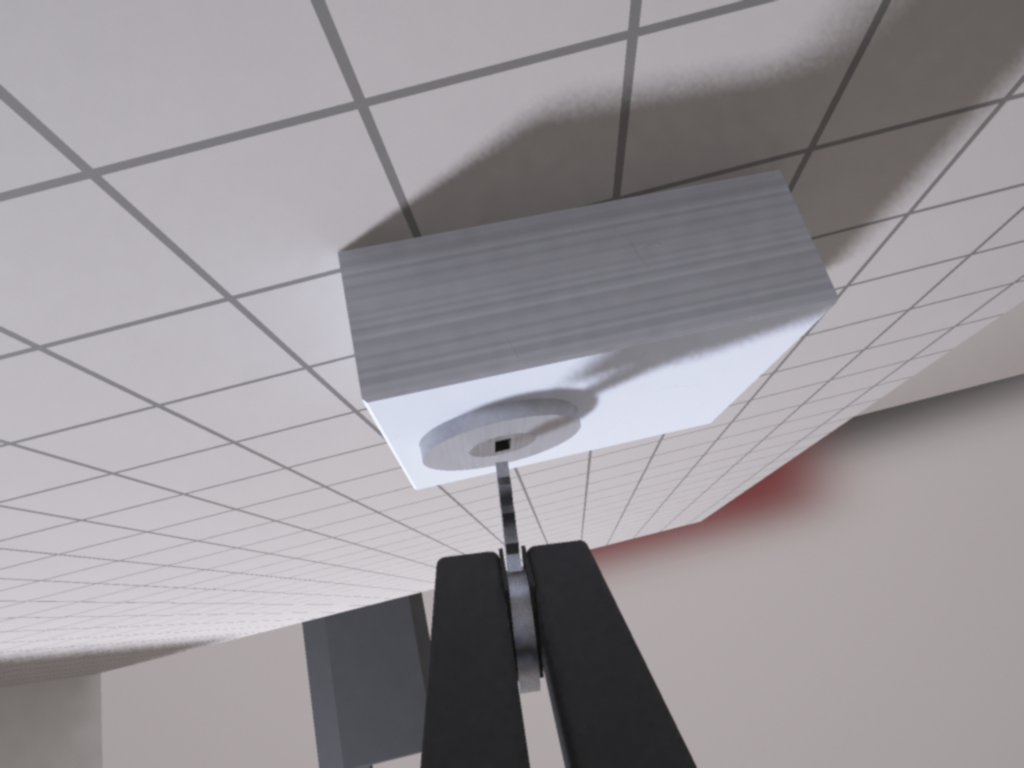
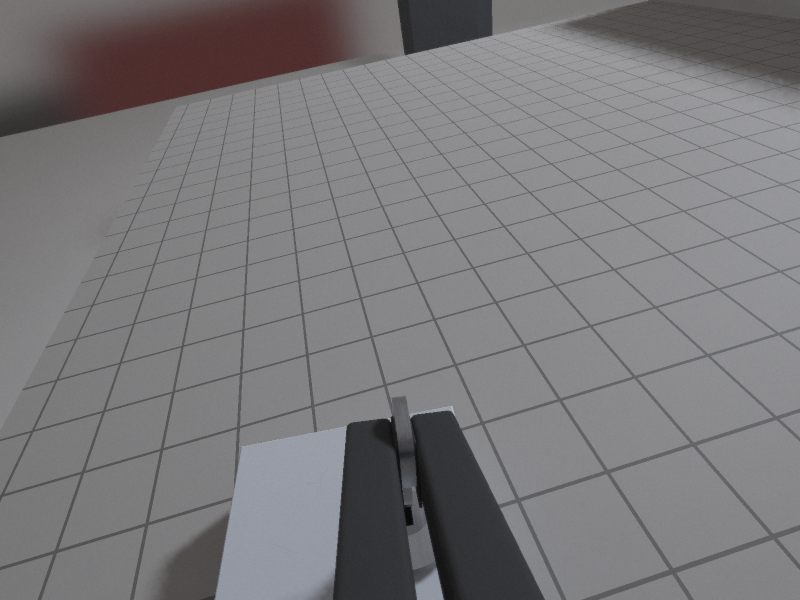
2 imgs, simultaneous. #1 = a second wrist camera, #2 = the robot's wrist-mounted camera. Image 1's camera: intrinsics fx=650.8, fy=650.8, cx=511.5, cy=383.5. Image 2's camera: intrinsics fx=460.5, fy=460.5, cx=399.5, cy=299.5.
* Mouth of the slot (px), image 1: (502, 445)
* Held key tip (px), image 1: (501, 463)
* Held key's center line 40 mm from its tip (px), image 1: (528, 688)
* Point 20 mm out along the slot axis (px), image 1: (527, 547)
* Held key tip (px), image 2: (407, 503)
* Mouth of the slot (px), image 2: (406, 511)
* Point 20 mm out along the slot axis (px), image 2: (395, 476)
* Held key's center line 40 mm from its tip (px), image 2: (402, 417)
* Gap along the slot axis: 3.2 mm
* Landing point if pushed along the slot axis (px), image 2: (409, 508)
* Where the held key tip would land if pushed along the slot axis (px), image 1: (497, 447)
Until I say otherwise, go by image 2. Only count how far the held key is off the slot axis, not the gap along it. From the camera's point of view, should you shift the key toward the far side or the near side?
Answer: The near side
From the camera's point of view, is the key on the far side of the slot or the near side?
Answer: The far side
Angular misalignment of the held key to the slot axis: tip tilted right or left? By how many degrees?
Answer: Left, 6°
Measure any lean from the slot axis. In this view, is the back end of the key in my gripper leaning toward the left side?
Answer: No
